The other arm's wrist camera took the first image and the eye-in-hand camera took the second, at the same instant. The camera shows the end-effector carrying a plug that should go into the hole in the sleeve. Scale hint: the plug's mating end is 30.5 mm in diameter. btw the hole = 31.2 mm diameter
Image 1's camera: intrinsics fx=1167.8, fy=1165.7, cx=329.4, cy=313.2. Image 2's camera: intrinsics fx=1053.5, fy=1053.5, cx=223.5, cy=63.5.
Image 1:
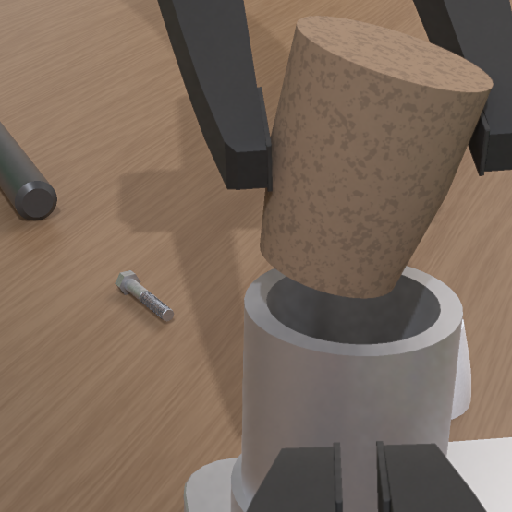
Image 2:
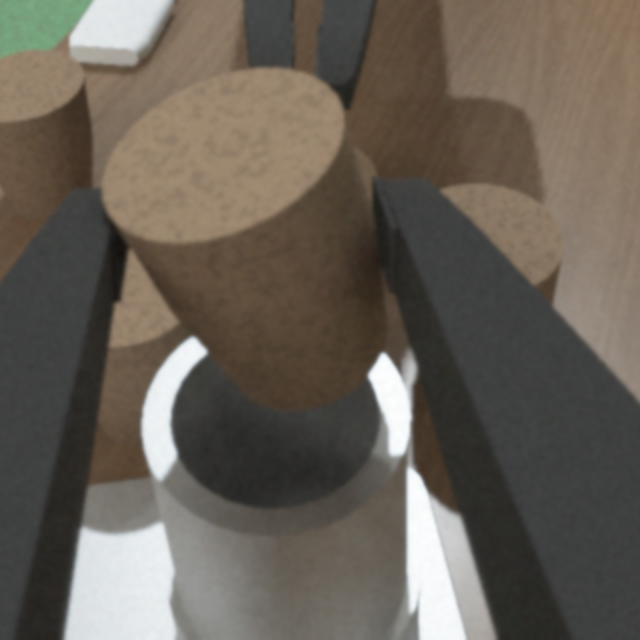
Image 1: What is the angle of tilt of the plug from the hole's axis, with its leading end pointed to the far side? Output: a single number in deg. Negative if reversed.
-1
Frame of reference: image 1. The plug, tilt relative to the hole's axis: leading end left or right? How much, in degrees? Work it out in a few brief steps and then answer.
Leading end at x=327, y=263
30 mm back along its center line: x=380, y=98
If it were straight, that would be at x=336, y=92
The difference has a component of 44.0 px right
At about 6.26 px/mm, that's 44.0 / 6.26 = 7.0 mm
Its tail end leans asin(7.0 / 30) = 13° that way, so its leading end points left
Answer: 13° left
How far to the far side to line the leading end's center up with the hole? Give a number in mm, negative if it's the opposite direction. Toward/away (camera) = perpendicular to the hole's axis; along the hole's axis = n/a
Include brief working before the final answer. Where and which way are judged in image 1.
Image 1: leading end at x=327, y=263, hole at x=353, y=302
Image 2: leading end at x=306, y=339, hole at x=274, y=411
Let g be the gap along the axis, d the offset away from image 1's camera, and s the offset to the right in image 1
s ≈ -4.9 mm
In image 1 it looks 6.4 mm out along the axis: 0.89 g + 0.45 d + 0.01 s = 6.4
In image 2 it looks 9.3 mm out along the axis: 0.6 g - 0.78 d + 0.17 s = 9.3
Solving: g = 9.9 mm, d = -5.3 mm
Answer: 5.3
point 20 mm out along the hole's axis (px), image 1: x=360, y=198
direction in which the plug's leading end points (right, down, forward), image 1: [-0.28, 0.86, 0.43]
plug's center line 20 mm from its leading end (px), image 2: x=264, y=245
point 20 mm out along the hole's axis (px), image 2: x=263, y=319
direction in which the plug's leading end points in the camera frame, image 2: [0.33, 0.78, 0.53]
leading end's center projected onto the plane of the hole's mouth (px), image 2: x=310, y=383
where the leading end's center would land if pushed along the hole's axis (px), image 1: x=325, y=314
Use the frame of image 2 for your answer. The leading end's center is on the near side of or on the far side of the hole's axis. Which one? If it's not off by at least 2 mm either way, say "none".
far side
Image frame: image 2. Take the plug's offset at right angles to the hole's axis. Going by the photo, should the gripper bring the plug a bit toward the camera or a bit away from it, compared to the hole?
A bit toward the camera, 4.4 mm.
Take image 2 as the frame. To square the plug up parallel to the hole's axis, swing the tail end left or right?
right
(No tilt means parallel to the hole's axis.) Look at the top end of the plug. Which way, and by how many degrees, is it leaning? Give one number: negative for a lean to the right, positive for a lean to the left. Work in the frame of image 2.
+14°
